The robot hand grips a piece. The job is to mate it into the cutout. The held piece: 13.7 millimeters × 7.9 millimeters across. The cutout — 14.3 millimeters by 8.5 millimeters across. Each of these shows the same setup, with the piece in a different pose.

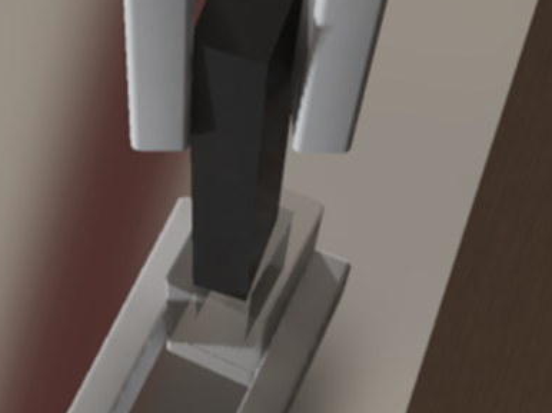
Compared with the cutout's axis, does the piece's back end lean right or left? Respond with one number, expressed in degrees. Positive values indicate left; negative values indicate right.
+1
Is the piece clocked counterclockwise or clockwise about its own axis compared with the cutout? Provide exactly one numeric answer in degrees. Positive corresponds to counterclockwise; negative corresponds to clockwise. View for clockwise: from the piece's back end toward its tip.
+7
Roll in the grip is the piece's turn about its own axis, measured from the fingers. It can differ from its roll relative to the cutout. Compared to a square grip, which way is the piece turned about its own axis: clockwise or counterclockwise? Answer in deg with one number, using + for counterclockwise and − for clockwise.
-19
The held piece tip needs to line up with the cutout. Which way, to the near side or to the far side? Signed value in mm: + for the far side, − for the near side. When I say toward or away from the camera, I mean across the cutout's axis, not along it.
+2.8
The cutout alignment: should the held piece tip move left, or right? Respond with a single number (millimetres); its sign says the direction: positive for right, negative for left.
+1.3
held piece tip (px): (235, 250)
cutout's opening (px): (245, 241)
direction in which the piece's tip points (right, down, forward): [0.03, 0.25, 0.97]

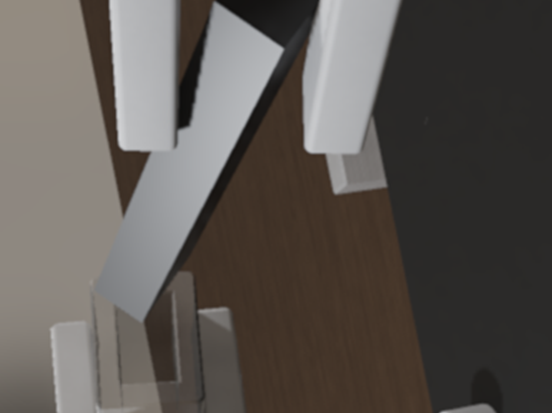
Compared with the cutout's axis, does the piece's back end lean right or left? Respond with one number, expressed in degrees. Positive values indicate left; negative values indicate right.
-16
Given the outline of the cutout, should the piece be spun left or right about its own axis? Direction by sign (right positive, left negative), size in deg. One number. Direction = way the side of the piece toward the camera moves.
+35
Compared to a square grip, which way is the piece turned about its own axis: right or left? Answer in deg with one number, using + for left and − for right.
+29
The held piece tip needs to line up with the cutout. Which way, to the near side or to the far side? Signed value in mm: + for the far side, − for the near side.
-4.6
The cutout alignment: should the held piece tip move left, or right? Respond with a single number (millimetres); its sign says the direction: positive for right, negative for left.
+0.2
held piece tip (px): (142, 272)
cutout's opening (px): (146, 337)
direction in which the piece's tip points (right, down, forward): [-0.27, 0.34, 0.90]

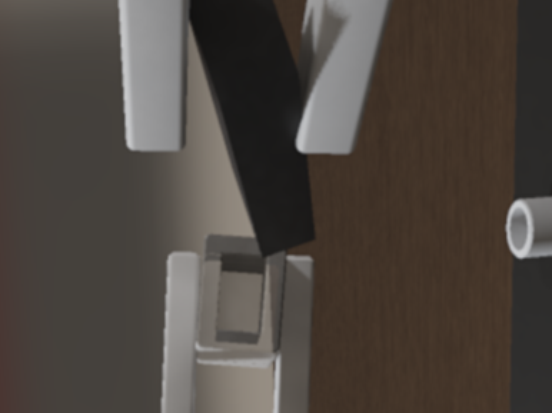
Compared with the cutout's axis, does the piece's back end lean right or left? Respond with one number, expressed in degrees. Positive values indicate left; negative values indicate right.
+8
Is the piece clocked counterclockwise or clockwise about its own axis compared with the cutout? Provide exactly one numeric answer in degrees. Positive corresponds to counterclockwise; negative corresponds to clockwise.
+23
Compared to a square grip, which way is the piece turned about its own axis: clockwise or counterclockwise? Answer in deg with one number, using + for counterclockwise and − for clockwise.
+19
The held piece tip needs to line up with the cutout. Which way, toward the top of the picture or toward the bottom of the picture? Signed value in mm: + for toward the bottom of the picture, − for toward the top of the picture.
+2.2
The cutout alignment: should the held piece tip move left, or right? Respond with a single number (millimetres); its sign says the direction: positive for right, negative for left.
-2.4
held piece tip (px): (273, 204)
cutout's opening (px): (242, 292)
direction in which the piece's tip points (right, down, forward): [0.16, 0.07, 0.99]

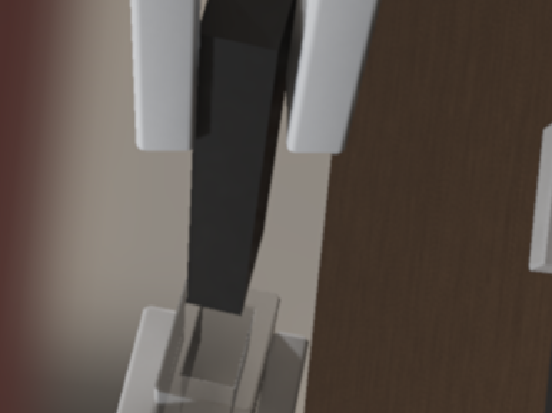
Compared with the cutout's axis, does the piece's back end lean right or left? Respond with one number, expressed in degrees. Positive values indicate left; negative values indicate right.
0
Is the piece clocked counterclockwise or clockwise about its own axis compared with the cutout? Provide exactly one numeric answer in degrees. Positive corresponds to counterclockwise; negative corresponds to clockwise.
0
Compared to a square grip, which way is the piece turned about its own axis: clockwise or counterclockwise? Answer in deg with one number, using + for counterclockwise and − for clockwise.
-14
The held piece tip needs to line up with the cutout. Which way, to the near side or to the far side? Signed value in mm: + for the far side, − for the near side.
+0.1
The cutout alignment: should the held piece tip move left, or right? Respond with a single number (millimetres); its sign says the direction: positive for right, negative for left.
0.0
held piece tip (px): (225, 267)
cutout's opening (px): (218, 340)
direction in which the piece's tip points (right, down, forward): [0.00, 0.32, 0.95]

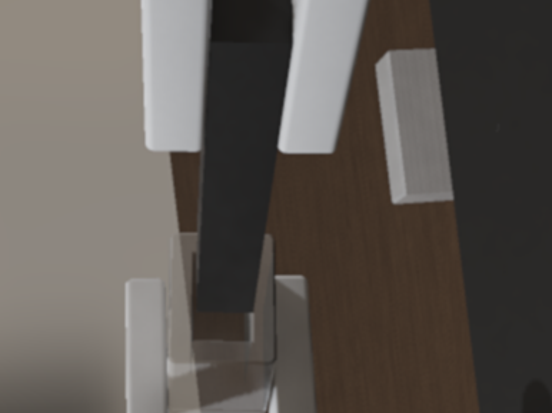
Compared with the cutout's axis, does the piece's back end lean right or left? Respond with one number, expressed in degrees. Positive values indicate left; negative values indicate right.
0
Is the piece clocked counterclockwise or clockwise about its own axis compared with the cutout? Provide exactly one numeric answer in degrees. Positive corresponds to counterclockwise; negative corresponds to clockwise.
0
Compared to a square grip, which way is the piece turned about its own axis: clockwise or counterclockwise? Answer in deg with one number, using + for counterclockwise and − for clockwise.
0
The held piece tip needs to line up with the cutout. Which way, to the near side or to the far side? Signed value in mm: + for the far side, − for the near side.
0.0
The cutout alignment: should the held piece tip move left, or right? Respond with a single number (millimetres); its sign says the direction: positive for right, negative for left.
0.0
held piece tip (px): (224, 268)
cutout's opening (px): (222, 296)
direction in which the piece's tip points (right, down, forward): [0.00, 0.32, 0.95]

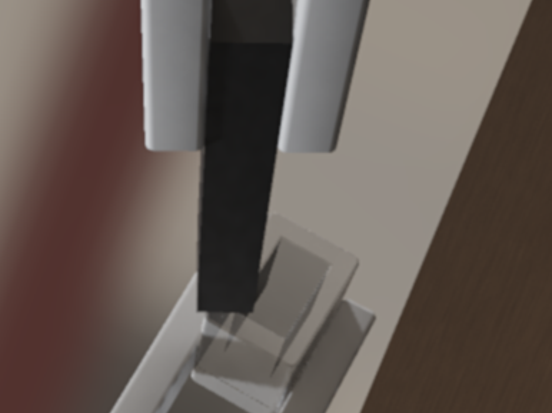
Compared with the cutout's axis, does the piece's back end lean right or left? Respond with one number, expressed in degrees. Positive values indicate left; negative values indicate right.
+4
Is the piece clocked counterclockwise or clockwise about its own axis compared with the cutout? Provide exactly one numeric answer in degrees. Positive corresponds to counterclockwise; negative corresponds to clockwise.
+30
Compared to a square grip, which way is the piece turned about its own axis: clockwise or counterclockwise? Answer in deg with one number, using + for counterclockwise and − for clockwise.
0
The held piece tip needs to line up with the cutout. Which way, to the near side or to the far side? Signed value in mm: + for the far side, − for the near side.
+5.3
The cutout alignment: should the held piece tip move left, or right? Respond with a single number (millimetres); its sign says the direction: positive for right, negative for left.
+8.9
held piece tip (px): (224, 268)
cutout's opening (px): (283, 287)
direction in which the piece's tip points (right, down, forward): [0.00, 0.32, 0.95]

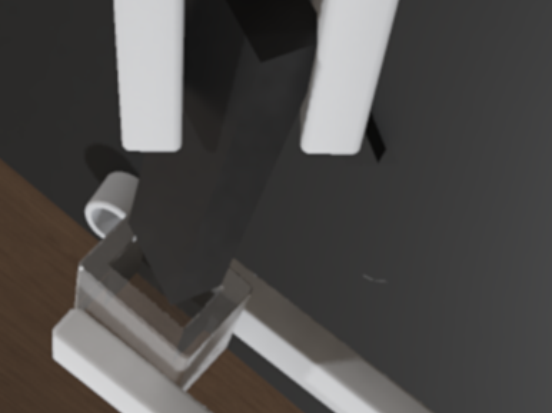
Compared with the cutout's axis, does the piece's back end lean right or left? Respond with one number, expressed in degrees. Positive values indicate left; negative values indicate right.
-2
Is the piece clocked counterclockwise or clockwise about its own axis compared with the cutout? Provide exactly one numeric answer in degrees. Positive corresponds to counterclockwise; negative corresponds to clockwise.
-23
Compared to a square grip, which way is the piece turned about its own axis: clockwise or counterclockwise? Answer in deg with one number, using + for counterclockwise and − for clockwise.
+27
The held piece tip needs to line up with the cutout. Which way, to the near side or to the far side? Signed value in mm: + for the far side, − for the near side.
0.0
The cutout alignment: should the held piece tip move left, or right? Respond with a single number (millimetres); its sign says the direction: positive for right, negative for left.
-0.2
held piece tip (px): (174, 254)
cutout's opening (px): (166, 276)
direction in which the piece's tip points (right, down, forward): [-0.15, 0.27, 0.95]

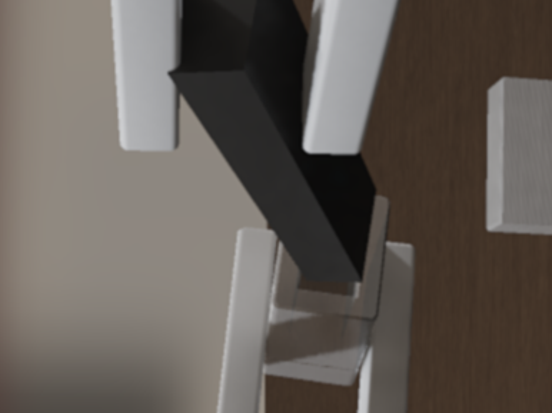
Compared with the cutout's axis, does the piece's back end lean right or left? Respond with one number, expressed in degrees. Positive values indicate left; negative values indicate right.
+19
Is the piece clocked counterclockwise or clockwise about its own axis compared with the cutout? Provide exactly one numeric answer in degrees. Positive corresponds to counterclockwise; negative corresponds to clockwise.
-3
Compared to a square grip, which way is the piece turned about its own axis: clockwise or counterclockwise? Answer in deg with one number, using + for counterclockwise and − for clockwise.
-10
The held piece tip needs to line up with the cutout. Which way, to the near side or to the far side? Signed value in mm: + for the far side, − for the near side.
+5.1
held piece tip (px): (341, 235)
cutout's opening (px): (332, 250)
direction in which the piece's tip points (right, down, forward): [0.36, 0.20, 0.91]
